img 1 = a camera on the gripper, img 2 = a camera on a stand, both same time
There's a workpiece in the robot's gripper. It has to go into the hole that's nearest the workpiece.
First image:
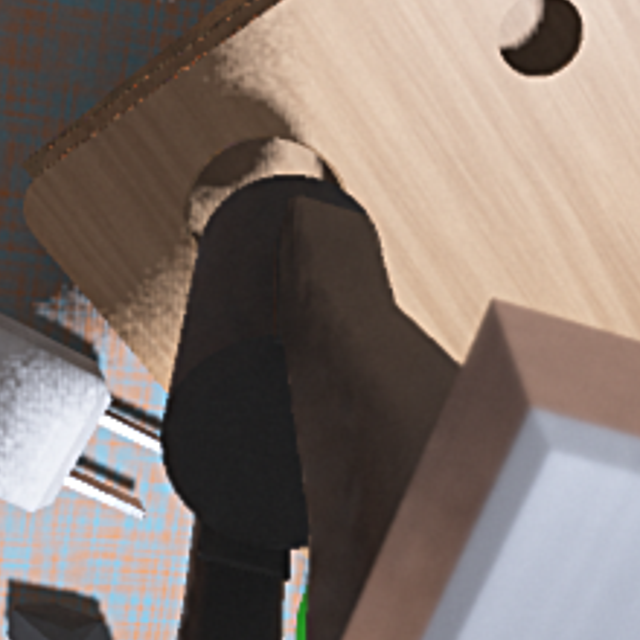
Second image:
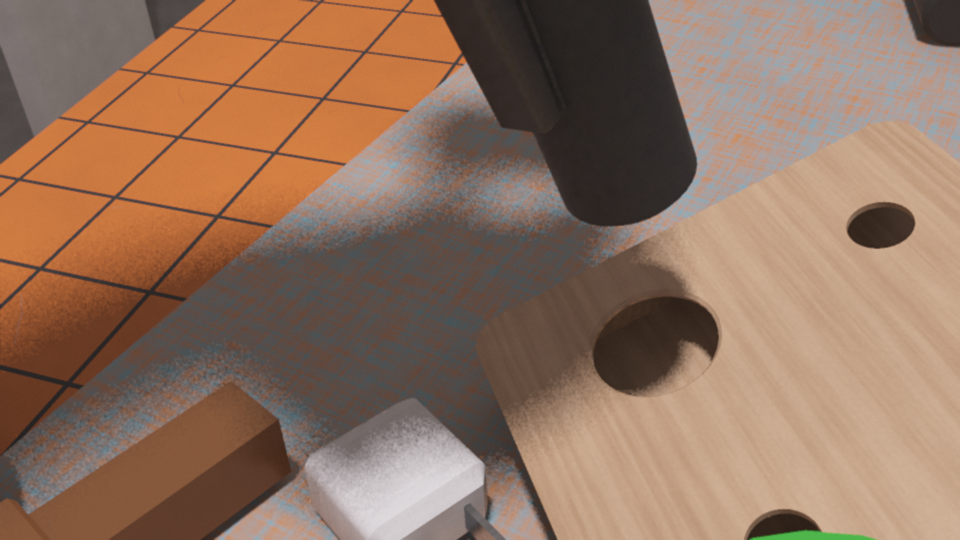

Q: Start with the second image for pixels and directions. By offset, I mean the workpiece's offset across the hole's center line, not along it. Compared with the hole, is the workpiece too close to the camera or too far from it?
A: Too far
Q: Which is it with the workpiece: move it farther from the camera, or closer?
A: Move it closer to the camera, 5.4 mm.
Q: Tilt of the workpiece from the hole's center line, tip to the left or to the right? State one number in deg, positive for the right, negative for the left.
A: +0.5
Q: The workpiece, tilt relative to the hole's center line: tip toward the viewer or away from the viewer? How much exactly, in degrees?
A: 0.8° toward
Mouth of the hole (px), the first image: (267, 216)
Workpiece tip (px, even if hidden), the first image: (290, 257)
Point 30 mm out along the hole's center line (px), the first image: (264, 292)
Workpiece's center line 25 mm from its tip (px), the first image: (287, 339)
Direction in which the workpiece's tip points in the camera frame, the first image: [0.03, -0.46, 0.89]
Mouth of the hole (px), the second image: (653, 341)
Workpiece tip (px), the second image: (631, 184)
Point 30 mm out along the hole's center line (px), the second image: (612, 238)
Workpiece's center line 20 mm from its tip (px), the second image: (598, 97)
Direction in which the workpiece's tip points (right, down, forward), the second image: [0.36, 0.67, 0.65]
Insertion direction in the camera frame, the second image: [0.35, 0.66, 0.66]
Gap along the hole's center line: 35.6 mm
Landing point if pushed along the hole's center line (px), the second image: (676, 310)
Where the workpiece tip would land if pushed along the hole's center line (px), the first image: (289, 170)
